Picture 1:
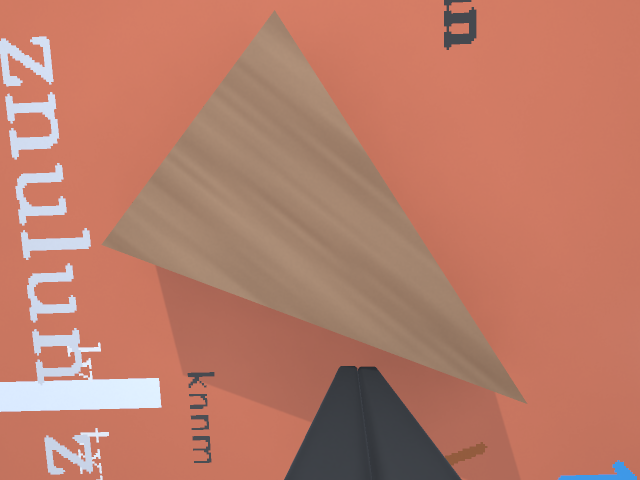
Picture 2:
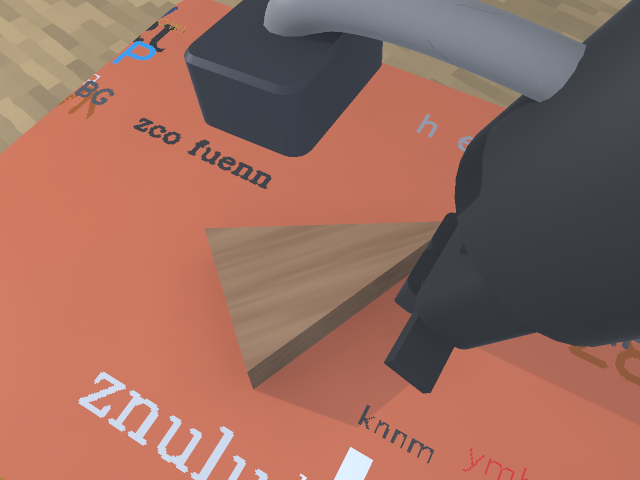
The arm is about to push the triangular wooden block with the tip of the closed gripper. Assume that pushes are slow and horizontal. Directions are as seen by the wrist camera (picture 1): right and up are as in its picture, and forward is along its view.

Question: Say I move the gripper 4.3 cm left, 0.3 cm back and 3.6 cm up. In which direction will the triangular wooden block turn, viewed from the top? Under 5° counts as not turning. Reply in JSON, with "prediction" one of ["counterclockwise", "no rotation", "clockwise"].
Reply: {"prediction": "clockwise"}

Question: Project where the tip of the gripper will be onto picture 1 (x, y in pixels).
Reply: (201, 251)

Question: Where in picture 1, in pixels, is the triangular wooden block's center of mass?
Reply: (306, 223)
